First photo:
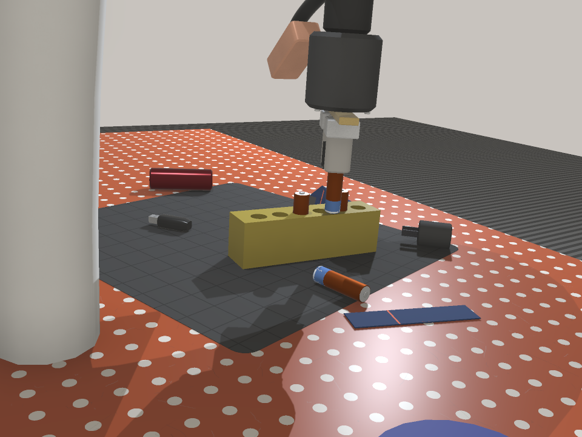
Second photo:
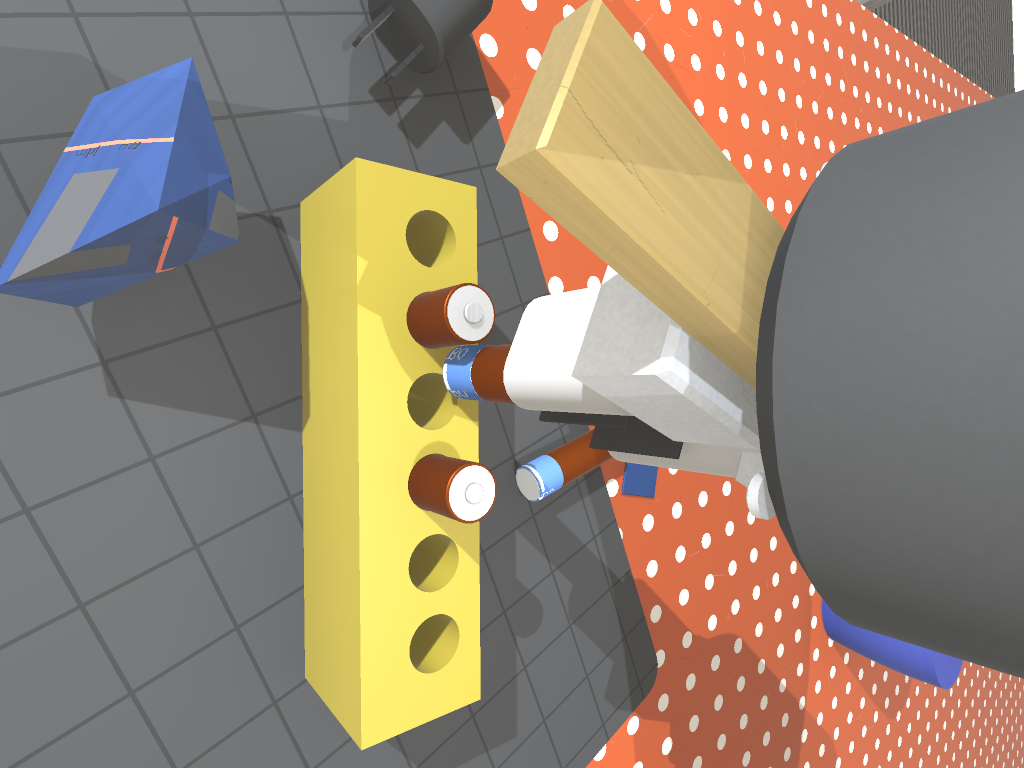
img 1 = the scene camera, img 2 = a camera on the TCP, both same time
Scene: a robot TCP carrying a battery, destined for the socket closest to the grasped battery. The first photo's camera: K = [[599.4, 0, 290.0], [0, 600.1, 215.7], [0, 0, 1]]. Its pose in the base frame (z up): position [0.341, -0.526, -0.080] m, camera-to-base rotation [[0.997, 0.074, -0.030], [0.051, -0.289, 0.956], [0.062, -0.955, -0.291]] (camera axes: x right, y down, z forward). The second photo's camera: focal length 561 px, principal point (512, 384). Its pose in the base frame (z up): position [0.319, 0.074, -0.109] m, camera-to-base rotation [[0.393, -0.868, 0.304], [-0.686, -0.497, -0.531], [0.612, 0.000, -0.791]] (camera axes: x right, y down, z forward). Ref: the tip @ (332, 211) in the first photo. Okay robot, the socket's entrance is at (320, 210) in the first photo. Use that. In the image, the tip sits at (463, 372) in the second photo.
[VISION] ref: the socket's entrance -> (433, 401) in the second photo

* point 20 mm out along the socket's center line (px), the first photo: (322, 190)
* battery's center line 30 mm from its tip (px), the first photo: (335, 180)
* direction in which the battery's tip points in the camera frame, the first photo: [-0.06, 0.92, 0.38]
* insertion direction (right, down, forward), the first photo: [-0.06, 0.95, 0.29]
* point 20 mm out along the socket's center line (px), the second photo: (476, 403)
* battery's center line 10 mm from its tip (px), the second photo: (488, 373)
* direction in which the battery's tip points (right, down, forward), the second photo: [-0.67, -0.04, 0.74]
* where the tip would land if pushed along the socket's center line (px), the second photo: (460, 372)
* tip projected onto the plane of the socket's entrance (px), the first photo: (332, 212)
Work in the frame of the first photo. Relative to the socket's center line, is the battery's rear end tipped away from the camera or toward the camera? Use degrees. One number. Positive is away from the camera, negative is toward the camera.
-5
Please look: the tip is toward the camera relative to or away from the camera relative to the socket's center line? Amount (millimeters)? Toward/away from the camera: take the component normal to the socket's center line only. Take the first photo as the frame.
toward, 3 mm
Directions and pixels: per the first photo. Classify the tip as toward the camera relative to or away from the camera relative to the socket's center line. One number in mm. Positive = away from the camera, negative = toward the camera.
-3
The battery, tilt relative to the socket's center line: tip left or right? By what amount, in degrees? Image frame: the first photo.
0 deg
